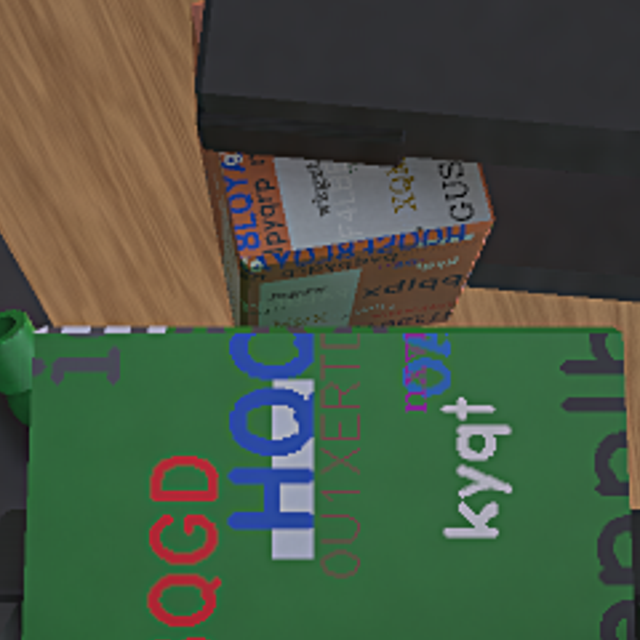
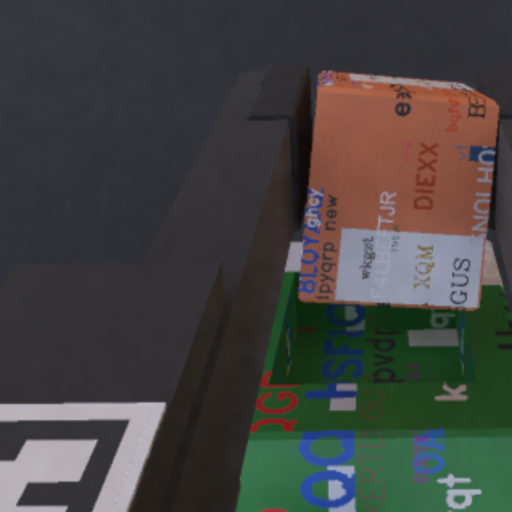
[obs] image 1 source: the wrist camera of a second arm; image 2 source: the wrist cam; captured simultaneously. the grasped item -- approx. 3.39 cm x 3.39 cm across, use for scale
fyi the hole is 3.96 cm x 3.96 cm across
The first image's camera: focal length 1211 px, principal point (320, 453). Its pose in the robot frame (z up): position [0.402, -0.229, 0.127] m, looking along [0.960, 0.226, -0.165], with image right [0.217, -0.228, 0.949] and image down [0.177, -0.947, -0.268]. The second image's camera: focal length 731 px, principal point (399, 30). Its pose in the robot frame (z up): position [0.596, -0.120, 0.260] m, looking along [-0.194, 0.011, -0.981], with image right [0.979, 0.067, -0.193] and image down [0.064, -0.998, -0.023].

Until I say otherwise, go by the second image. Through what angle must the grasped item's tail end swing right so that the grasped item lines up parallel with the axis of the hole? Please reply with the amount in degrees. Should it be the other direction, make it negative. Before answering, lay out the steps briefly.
Leading end at (382, 275)
30 mm back along its center line: (395, 132)
If it were straight, that would be at (380, 139)
The difference has a component of 15.6 px right
At about 4.91 px/mm, that's 15.6 / 4.91 = 3.2 mm
Its tail end leans asin(3.2 / 30) = 6° that way, so its leading end points left
Answer: -6
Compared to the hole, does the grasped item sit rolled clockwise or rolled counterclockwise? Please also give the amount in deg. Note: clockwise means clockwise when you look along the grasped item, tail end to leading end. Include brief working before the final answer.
Across its leading end, its midline runs from (305, 270) to (457, 279)
Matched to the hole, that would run from (305, 268) to (458, 281)
So it's rolled about 5° counterclockwise
Answer: counterclockwise, 5°
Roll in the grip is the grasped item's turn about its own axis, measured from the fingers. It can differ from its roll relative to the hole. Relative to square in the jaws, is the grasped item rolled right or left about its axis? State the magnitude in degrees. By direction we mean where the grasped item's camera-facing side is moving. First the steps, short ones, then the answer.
Across its leading end, its midline runs from (305, 270) to (457, 279)
Square in the fingers, that would run from (305, 268) to (458, 282)
So it's rolled about 5° right
Answer: right, 5°
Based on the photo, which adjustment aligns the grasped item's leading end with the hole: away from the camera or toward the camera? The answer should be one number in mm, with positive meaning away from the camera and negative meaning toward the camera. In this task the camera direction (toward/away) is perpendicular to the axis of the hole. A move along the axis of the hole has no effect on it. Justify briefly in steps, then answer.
The second image: leading end at (382, 275), hole at (374, 320)
The first image: leading end at (357, 297), hole at (336, 382)
Let g be the gap along the axis, d the offset away from the second image's camera, and s the offset to the right in the second image
s ≈ 1.7 mm
In the second image it looks 8.8 mm out along the axis: 0.83 g + 0.56 d = 8.8
In the first image it looks 3.1 mm across the axis (right is positive): -1.0 d - 0.03 s = 3.1
Solving: g = 12.7 mm, d = -3.2 mm
Answer: 3.2
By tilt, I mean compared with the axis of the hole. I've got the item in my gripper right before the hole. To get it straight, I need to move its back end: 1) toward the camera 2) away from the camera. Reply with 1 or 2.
1
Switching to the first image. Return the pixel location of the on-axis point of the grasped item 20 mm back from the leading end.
(330, 173)
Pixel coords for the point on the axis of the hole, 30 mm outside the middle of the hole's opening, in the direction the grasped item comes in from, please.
(335, 178)
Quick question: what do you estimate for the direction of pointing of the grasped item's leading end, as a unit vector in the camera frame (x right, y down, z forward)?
[0.20, 0.95, -0.25]
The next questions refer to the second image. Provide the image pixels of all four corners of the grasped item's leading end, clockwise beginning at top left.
(306, 245), (444, 254), (472, 310), (303, 301)
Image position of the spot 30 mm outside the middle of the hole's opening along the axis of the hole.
(373, 192)
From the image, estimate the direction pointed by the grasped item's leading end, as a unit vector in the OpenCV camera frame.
[-0.10, 1.00, 0.02]
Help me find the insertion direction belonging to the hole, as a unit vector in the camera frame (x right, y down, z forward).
[0.00, 0.98, 0.22]
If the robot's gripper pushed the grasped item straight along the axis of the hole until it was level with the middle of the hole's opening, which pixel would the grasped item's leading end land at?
(382, 329)
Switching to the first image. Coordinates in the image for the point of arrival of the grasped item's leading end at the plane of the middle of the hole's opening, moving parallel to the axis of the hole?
(358, 385)
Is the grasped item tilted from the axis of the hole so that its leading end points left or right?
right
